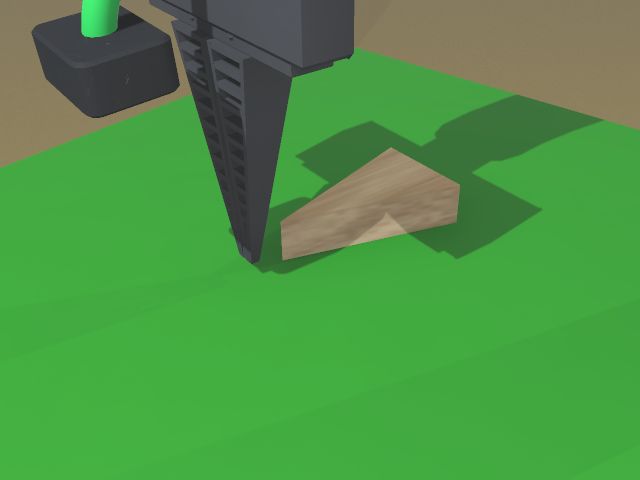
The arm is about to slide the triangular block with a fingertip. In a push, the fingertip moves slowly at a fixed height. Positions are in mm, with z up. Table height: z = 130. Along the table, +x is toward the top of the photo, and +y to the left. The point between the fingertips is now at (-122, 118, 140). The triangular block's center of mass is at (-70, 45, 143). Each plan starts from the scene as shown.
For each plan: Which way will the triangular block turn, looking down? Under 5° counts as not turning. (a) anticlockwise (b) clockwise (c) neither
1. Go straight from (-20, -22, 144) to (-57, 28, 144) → c
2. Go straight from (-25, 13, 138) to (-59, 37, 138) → c
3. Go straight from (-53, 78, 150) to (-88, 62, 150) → a
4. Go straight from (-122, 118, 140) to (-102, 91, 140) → c
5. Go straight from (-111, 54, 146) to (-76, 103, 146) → b
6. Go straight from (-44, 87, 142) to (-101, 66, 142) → a
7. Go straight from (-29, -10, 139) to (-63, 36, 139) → c
